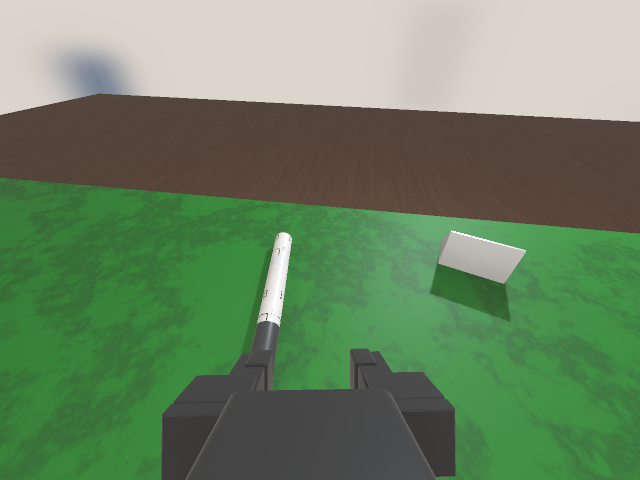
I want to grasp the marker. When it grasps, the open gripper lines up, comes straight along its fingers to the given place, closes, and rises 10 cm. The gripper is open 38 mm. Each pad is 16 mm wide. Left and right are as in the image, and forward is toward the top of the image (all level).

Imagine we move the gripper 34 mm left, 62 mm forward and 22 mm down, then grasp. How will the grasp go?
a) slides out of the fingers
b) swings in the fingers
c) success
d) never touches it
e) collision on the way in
c

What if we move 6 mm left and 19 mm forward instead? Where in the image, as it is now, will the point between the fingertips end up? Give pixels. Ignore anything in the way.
(301, 334)

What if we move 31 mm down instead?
(311, 394)
